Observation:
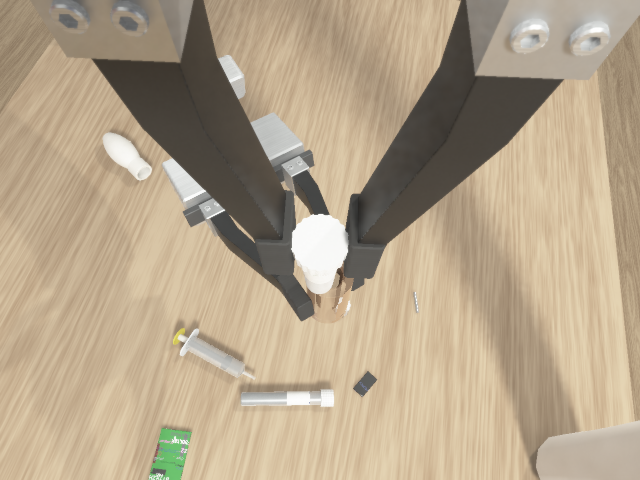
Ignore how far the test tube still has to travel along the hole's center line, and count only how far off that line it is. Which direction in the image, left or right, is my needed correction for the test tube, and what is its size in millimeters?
Right, 5.9 mm
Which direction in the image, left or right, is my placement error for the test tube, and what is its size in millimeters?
Left, 5.9 mm
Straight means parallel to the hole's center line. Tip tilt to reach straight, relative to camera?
14° toward the camera.
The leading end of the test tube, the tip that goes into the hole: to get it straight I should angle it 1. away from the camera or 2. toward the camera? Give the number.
2
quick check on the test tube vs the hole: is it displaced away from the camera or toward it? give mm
toward the camera, 15.2 mm
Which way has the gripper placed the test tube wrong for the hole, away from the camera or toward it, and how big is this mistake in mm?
Toward the camera, 15.2 mm.
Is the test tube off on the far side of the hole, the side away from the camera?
No
